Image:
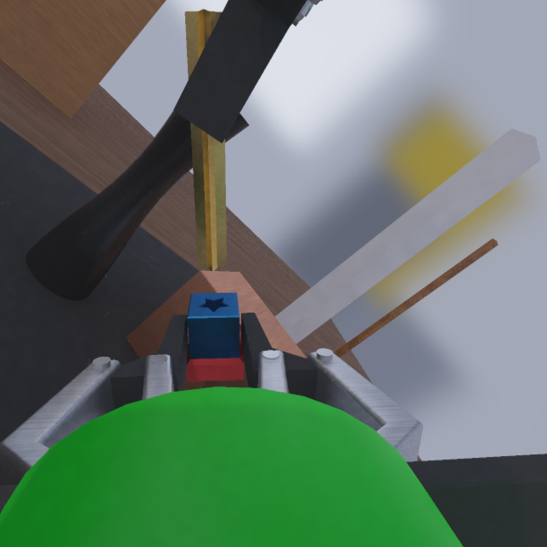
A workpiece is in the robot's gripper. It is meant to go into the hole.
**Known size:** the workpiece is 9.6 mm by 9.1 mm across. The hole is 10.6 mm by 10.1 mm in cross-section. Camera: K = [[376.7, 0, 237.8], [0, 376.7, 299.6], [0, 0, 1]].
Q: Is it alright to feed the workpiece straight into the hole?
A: Yes. It's lined up and straight, so slide it straight in.
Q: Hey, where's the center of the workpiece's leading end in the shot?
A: (212, 266)
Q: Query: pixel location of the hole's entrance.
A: (213, 303)
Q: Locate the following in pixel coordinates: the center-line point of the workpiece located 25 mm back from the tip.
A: (210, 190)
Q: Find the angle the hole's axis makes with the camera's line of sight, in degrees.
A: 62 deg
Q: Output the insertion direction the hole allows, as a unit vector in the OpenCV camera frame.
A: [0.00, 0.88, 0.47]
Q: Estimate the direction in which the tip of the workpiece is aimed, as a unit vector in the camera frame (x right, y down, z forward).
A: [0.00, 0.88, 0.47]
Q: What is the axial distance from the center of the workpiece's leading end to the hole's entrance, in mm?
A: 14.4 mm
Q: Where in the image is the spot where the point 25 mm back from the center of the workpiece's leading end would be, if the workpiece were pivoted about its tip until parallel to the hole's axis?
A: (210, 190)
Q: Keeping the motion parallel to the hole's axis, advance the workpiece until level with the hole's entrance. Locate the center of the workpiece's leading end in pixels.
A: (213, 303)
